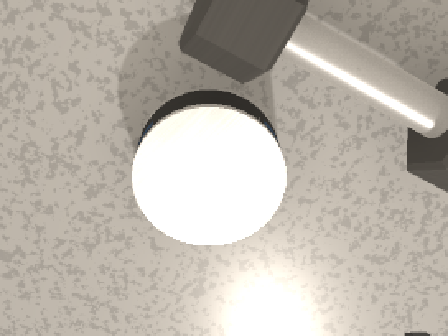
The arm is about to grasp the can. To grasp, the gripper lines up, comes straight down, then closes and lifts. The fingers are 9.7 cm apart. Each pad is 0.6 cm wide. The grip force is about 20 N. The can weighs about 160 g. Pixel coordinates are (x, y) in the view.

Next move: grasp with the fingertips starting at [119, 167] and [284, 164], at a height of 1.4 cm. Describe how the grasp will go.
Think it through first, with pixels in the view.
Way in: clear.
The fingers overlap it by 2.1 cm from their tips.
Width at the pads: 8.4 cm
Once gripped, the pads press on it head-on.
Weight: about 160 g
Center of mass: [208, 166], 0.1 cm horizontally from the middle of where it's gripped
The pads can hold that.
Answer: It's held firmly, and lifts cleanly.
